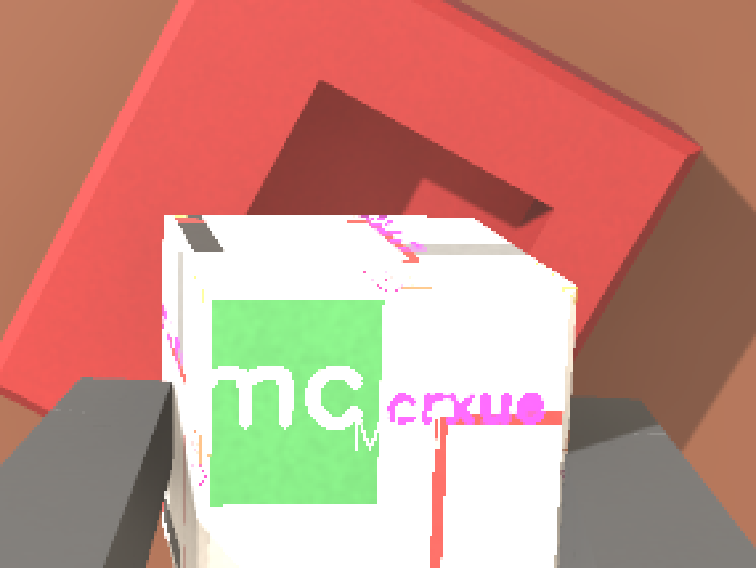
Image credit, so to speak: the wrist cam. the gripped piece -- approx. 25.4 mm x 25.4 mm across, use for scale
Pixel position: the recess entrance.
[372, 260]
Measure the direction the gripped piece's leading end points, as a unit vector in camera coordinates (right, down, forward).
[-0.16, -0.24, 0.96]
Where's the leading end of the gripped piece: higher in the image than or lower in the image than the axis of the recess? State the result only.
Lower
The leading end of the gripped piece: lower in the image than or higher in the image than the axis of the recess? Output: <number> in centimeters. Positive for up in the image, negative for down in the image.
-0.20
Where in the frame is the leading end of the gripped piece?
[313, 366]
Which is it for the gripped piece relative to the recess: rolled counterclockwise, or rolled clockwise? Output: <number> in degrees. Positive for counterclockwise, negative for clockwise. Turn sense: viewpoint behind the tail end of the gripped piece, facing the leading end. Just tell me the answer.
27
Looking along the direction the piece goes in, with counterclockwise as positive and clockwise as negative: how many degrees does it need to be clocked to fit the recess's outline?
-27°
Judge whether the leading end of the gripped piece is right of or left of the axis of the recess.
Left
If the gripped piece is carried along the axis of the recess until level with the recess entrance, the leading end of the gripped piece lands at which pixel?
[314, 280]
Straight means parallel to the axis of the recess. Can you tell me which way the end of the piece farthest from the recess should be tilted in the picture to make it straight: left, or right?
Left
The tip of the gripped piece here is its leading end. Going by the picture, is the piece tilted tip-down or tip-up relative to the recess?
tip-down
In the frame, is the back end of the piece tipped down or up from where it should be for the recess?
up
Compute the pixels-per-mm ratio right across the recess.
10.3
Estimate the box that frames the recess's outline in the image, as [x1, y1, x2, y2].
[192, 78, 554, 432]
